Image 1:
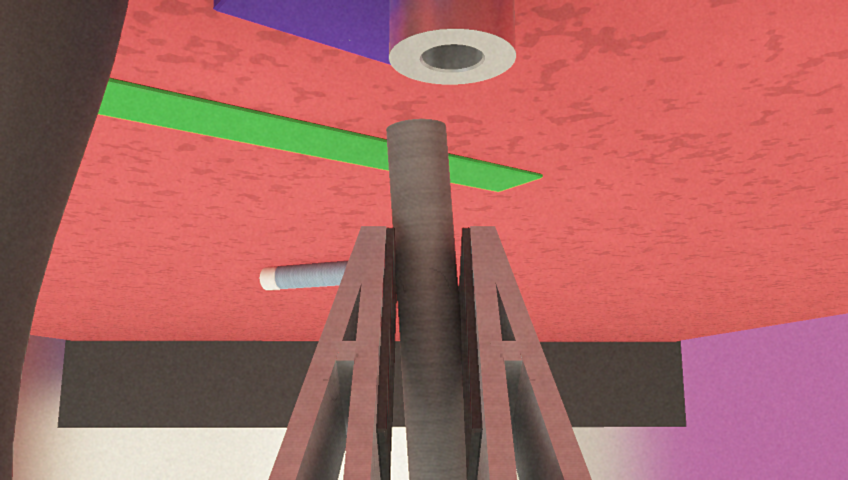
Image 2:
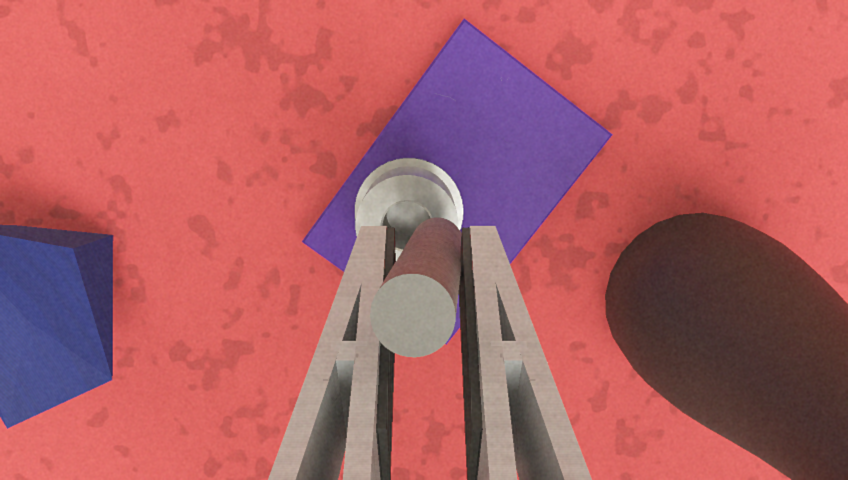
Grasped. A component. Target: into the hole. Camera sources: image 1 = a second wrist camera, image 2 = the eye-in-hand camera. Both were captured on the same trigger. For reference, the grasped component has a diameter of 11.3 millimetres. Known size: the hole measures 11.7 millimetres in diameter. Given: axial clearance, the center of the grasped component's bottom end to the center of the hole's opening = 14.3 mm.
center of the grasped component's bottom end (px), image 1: (416, 127)
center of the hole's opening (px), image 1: (452, 59)
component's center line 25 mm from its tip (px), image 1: (425, 259)
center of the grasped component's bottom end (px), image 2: (437, 243)
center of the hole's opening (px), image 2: (407, 226)
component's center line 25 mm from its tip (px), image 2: (430, 263)
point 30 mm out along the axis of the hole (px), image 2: (403, 254)
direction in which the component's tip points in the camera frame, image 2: [0.07, -0.15, 0.99]
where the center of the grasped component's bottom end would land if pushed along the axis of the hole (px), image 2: (436, 230)
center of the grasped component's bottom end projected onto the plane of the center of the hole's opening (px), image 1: (416, 56)
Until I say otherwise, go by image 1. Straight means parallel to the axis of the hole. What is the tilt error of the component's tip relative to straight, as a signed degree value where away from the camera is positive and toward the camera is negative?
-3.5°
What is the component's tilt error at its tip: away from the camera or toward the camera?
The tip is off by 3.5° toward the camera.
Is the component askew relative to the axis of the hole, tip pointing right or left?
left
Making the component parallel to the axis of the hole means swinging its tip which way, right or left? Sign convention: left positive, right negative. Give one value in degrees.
-3.9
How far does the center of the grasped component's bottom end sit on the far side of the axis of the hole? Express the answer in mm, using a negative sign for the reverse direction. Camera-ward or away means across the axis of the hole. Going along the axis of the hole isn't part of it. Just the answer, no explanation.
-1.1
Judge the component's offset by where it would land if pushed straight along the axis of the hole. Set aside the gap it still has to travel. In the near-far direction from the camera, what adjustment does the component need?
Move it farther from the camera.
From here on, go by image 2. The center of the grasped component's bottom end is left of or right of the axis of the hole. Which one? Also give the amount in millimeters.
7.0 mm right
